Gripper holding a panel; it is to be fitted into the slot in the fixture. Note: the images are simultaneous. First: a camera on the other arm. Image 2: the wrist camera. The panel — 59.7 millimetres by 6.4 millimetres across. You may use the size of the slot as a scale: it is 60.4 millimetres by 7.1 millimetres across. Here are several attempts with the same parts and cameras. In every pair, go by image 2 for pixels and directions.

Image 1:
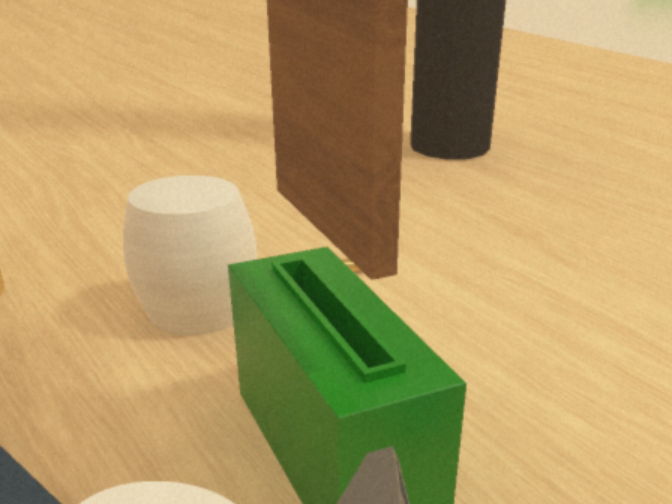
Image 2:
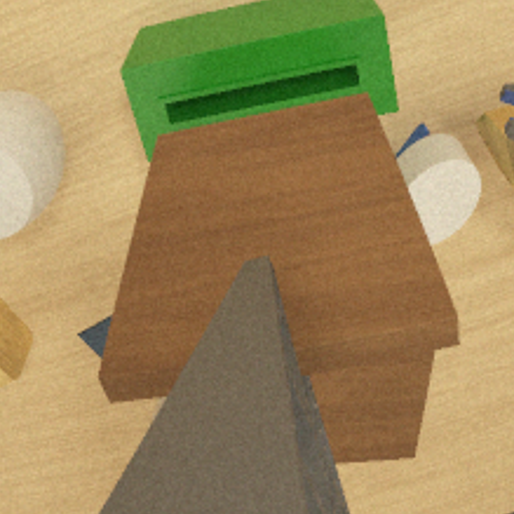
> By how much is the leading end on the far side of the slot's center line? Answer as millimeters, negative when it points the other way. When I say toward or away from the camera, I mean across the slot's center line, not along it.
0.0
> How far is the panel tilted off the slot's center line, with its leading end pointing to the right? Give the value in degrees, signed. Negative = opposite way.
+0.2
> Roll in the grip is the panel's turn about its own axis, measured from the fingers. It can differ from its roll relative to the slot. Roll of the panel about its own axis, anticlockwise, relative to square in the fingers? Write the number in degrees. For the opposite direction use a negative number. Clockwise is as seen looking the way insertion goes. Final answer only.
-5.5
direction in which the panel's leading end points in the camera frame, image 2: [0.01, -0.45, 0.89]

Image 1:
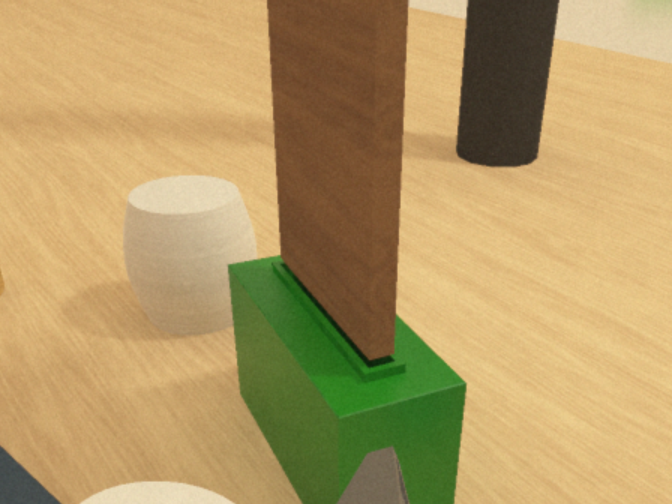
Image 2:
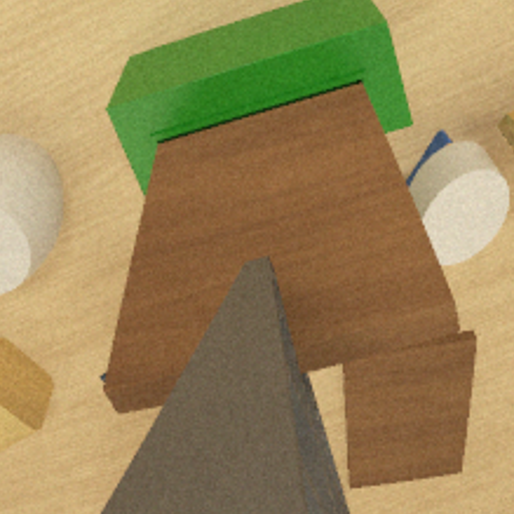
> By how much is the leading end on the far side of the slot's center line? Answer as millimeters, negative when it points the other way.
0.0
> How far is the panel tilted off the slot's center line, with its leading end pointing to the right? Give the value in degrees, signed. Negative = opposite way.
0.0
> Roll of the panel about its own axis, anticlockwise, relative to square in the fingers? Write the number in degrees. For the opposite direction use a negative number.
0.0
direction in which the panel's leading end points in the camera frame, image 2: [0.00, -0.45, 0.89]

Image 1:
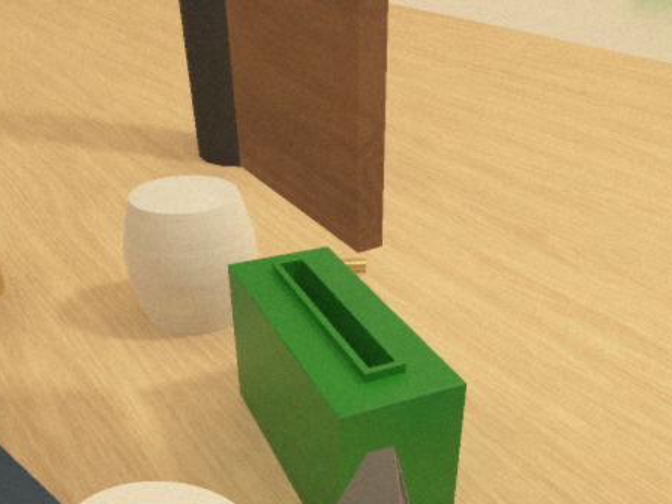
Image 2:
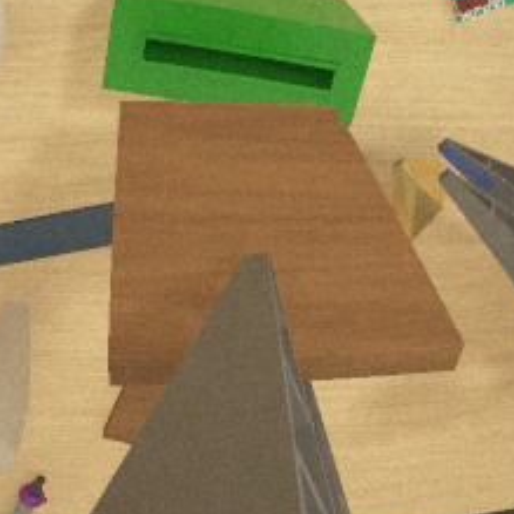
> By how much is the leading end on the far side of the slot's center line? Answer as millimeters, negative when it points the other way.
+2.5
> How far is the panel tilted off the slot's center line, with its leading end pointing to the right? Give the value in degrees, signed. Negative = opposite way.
-1.4
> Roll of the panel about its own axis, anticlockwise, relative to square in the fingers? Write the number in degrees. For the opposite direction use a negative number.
-22.7
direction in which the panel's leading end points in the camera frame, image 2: [-0.12, -0.49, 0.87]

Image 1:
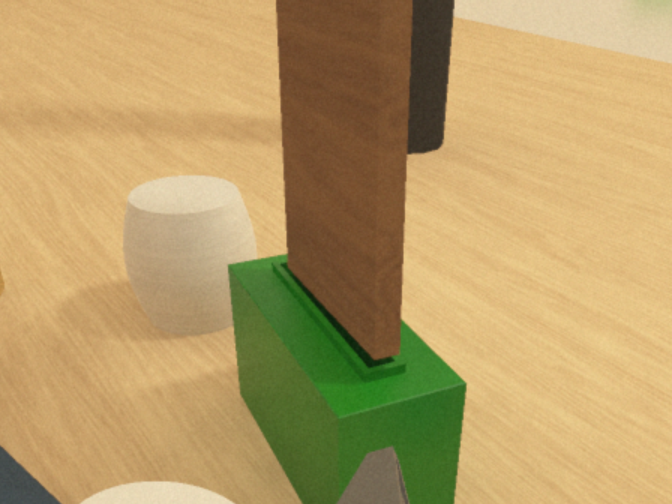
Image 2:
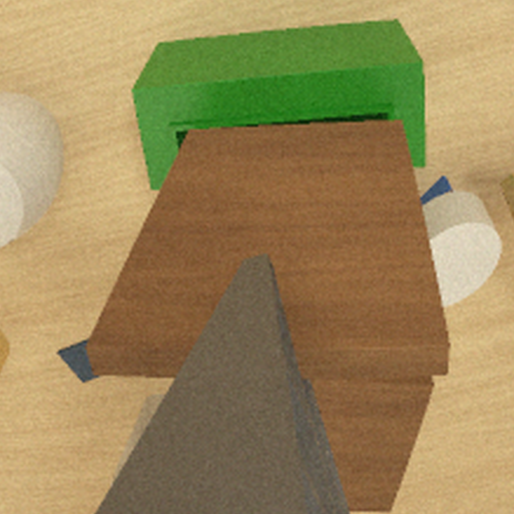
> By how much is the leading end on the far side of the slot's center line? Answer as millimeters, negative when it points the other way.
-0.4
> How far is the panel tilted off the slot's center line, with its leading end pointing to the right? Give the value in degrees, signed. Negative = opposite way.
+3.8
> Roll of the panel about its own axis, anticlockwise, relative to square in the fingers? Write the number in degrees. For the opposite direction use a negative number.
-12.3
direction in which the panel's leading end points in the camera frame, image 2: [0.12, -0.42, 0.90]

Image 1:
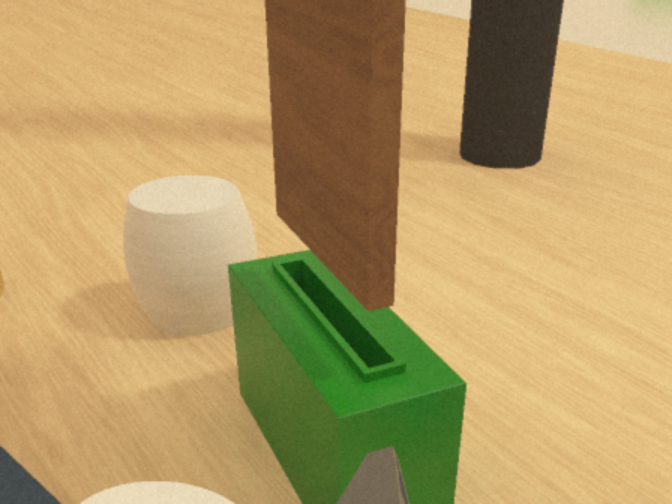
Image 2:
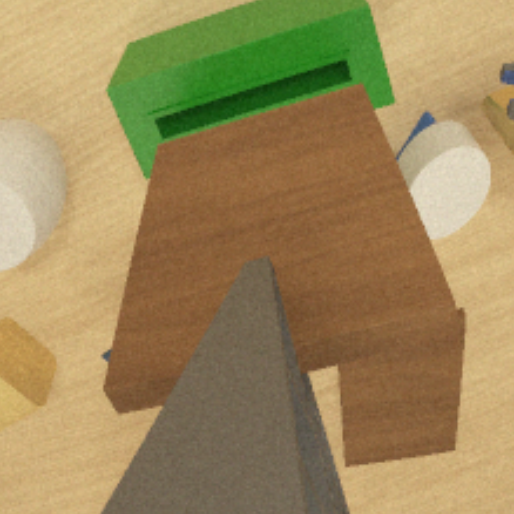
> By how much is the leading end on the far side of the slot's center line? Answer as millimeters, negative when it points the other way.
+0.9
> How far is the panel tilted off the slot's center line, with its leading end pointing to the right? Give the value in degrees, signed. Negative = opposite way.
0.0
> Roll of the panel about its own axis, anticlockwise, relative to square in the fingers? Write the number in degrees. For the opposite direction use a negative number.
0.0
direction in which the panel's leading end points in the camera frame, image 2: [0.00, -0.45, 0.89]
